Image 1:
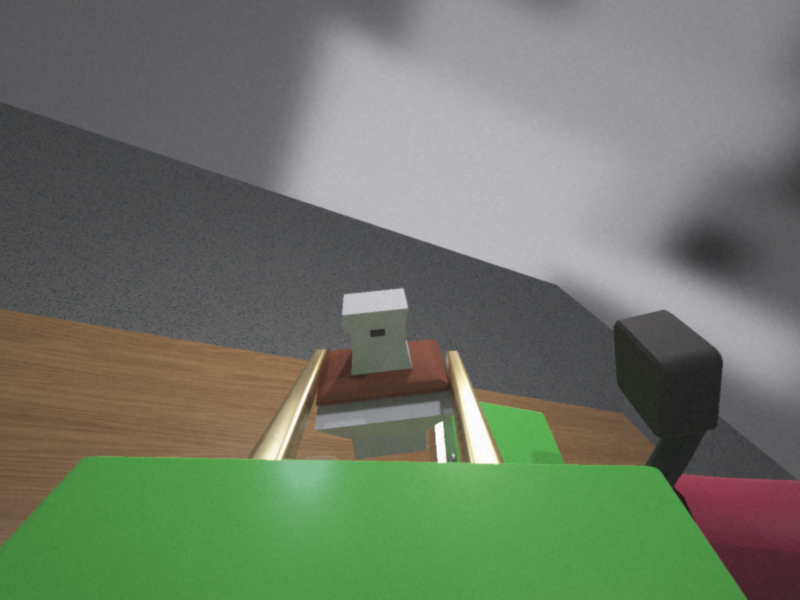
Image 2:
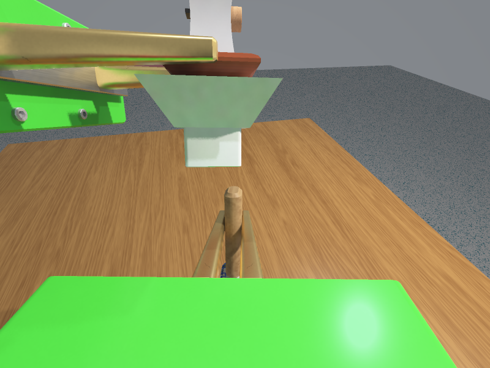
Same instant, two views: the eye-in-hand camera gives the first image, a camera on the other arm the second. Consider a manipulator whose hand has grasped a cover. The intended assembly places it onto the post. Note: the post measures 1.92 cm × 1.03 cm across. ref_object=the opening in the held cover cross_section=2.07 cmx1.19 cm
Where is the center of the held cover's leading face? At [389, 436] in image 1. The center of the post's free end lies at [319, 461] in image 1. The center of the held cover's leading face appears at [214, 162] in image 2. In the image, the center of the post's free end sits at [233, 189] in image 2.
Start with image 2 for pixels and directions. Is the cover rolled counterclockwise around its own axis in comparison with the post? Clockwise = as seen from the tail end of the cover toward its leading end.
yes
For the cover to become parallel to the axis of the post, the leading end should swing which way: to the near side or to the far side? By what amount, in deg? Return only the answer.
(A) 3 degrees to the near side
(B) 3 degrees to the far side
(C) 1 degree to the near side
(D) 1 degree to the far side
B
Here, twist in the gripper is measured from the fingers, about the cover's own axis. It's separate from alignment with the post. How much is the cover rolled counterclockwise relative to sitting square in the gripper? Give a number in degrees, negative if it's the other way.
7
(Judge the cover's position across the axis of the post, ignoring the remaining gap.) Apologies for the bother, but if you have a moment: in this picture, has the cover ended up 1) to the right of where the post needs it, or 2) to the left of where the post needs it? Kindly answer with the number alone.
2
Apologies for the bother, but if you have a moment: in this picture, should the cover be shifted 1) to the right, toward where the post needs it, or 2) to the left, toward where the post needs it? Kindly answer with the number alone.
1
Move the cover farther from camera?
Yes
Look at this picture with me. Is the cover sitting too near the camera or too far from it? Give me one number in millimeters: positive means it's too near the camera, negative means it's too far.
+33.9 mm
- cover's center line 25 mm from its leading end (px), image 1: [384, 390]
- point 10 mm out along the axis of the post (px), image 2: [233, 173]
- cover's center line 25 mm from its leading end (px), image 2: [213, 102]
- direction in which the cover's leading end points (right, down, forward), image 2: [-0.01, 0.98, 0.21]
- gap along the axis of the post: 23.0 mm
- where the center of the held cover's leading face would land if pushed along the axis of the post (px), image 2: [215, 211]
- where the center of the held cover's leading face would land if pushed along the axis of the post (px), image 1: [391, 472]
